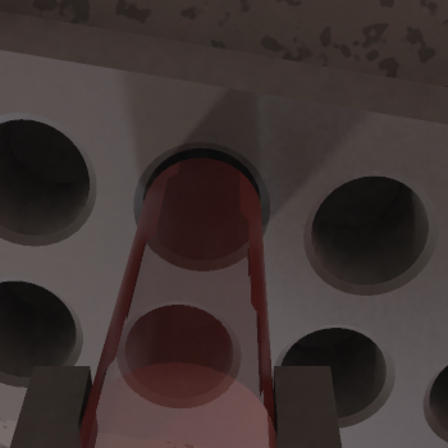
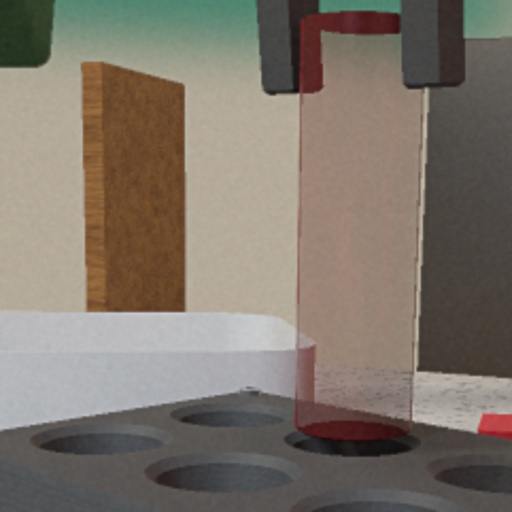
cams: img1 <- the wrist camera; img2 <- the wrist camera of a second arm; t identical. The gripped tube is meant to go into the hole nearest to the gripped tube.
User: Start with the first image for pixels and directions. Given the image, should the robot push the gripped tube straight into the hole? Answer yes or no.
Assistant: Yes. It's lined up and straight, so guide it straight in.

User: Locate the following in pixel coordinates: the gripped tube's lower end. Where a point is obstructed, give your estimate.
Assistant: (202, 213)

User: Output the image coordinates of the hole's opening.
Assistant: (201, 209)

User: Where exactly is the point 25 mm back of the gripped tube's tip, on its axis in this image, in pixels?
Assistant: (198, 256)

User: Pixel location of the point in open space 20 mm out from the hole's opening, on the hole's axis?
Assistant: (198, 242)

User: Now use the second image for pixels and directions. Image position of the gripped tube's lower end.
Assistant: (353, 431)

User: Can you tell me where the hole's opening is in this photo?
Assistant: (352, 440)

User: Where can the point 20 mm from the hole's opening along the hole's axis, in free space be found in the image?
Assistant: (354, 356)

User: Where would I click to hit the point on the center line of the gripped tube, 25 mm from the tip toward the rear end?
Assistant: (355, 325)

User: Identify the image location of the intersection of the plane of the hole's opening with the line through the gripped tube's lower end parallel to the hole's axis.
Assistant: (352, 440)

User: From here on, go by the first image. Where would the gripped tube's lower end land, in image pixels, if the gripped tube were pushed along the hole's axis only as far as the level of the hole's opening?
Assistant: (202, 210)

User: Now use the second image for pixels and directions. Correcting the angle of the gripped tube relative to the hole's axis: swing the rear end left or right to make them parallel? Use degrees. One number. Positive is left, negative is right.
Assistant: 0
